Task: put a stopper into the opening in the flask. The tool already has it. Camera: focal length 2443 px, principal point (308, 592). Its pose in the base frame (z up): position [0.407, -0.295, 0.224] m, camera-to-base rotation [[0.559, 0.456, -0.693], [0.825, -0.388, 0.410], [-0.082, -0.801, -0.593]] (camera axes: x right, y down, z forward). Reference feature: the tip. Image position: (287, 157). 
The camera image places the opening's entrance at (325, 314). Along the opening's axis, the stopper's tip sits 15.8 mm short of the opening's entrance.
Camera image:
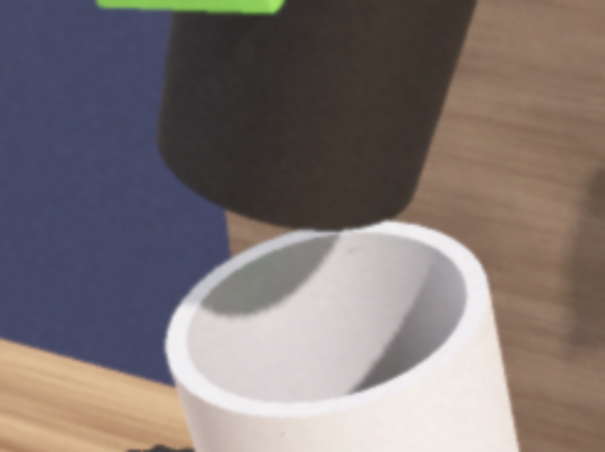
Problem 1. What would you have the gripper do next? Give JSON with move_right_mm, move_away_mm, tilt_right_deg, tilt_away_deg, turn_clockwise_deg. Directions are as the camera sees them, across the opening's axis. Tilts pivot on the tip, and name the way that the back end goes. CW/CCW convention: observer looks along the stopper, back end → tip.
{"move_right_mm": 0.1, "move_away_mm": 0.0, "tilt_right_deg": -23, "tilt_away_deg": 2, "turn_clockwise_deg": 0}
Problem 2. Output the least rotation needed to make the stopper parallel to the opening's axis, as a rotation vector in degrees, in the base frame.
[20, -12, -2]
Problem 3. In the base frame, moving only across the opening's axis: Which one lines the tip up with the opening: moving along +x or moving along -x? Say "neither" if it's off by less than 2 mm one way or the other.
neither
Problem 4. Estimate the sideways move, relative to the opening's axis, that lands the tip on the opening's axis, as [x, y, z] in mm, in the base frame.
[0.0, 0.1, 0.0]
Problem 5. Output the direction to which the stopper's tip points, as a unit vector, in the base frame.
[-0.21, -0.20, -0.96]
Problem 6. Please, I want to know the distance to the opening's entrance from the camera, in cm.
21.1 cm
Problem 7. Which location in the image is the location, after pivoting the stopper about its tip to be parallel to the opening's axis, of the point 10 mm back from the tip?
(261, 50)
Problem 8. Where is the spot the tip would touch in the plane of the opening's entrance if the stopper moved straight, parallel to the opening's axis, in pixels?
(325, 314)
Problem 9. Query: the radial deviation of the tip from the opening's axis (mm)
0 mm
